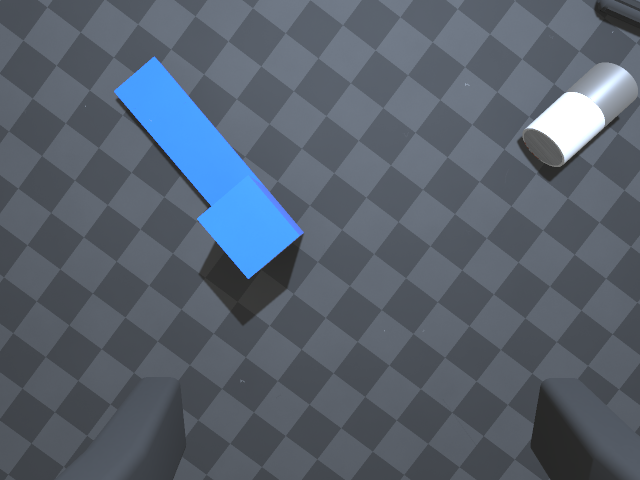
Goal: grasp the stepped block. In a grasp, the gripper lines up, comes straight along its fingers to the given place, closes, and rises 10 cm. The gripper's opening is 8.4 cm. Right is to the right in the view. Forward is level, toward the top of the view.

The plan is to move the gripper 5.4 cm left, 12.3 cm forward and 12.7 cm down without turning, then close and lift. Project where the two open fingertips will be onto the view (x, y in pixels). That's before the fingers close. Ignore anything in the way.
(149, 70) and (314, 71)

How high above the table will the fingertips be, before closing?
7.5 cm

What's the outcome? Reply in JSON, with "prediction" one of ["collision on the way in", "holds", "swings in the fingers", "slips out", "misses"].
{"prediction": "misses"}

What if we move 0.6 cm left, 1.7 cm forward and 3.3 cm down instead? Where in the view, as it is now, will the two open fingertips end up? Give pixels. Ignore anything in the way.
(196, 317) and (467, 318)

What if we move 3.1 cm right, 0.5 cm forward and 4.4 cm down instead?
(313, 344) and (564, 344)

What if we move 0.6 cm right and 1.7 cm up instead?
(187, 451) and (605, 452)
